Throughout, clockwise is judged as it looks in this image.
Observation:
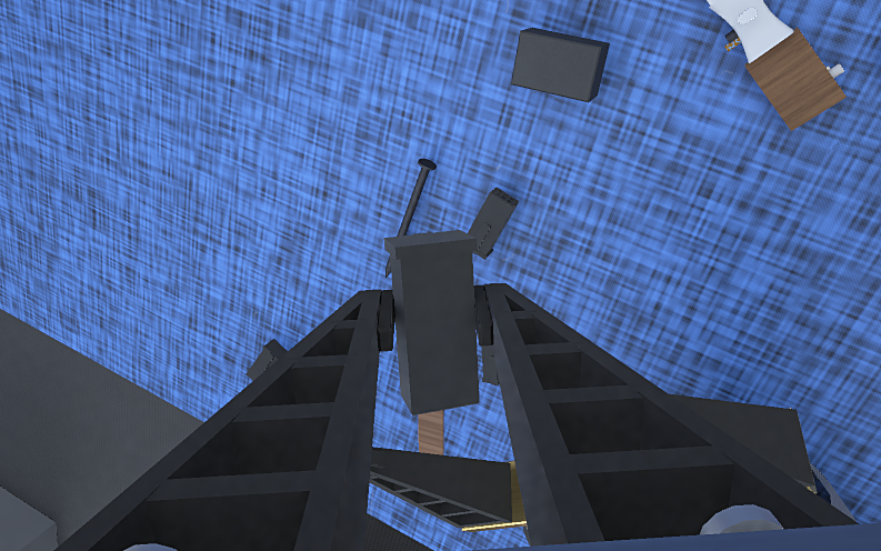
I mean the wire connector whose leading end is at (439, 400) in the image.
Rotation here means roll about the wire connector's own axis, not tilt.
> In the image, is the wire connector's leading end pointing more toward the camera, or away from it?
away
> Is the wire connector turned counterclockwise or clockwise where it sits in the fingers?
counterclockwise
